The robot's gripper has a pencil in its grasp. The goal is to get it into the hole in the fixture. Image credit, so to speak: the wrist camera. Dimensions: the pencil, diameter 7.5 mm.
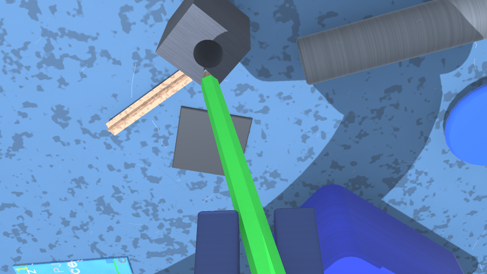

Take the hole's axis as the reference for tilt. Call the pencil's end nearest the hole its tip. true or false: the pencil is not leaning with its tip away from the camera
false
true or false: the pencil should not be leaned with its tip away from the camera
true
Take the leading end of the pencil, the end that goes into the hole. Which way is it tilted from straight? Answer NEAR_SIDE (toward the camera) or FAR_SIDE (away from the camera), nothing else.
FAR_SIDE
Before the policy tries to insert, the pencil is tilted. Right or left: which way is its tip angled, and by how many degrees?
Left, 11 degrees
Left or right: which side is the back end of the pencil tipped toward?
Right
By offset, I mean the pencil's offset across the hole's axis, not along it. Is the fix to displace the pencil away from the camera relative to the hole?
Yes
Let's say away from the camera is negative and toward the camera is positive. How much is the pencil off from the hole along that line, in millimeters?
+5 mm
